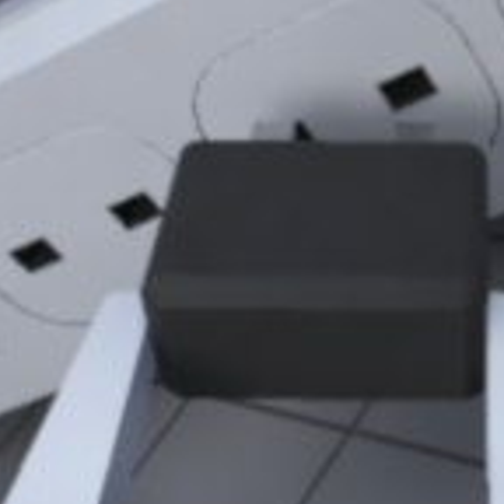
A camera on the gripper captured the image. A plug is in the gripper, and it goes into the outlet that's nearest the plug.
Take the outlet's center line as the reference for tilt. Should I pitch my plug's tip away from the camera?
No.

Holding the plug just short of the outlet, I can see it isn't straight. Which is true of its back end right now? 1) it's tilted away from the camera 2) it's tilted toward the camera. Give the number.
2

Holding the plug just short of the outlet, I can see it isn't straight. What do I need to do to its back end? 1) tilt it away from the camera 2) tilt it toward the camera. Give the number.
1

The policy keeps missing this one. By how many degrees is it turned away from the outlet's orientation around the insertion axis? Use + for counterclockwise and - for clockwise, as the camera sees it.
-27.9°

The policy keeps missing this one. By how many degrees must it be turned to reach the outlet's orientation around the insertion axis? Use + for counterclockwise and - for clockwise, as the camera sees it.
27.9°

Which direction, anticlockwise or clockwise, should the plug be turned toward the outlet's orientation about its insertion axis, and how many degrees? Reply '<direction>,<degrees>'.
anticlockwise,27.9
